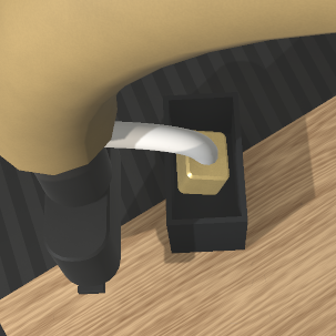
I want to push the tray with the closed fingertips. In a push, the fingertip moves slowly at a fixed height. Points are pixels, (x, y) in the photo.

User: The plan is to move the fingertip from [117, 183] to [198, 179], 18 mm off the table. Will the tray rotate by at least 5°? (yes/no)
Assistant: no
